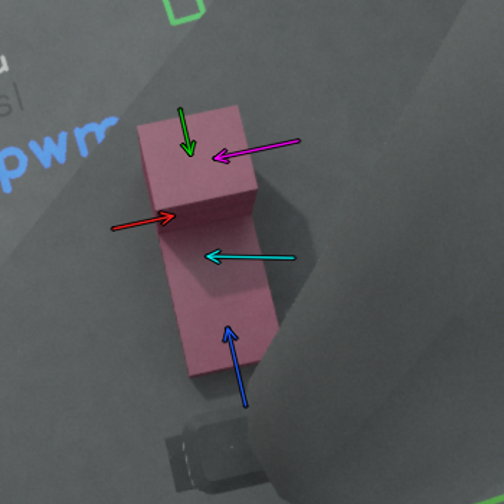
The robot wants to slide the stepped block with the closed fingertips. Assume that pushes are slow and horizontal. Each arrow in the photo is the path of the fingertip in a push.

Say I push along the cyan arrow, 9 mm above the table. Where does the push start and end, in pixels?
From (294, 258) to (207, 256)

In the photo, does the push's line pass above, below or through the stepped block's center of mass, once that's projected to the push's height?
Below it

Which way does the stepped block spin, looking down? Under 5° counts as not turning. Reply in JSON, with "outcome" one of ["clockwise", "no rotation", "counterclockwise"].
{"outcome": "clockwise"}
